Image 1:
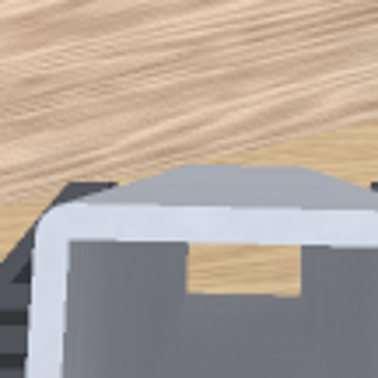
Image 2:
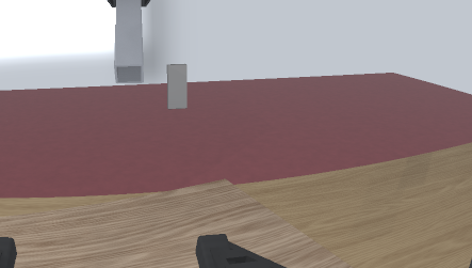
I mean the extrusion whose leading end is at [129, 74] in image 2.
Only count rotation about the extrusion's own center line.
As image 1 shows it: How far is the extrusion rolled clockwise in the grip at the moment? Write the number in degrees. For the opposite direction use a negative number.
1.3
